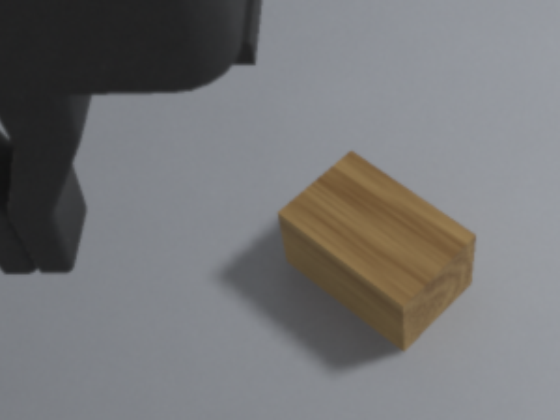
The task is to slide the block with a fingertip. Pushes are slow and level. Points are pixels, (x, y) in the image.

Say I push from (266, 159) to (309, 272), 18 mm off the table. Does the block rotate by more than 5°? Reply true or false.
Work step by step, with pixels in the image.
In the image, it goes mostly down.
The center of mass is at (377, 248).
The push's line passes left of the center of mass.
Pushing down, left of the center of mass, turns it counterclockwise.
Answer: true
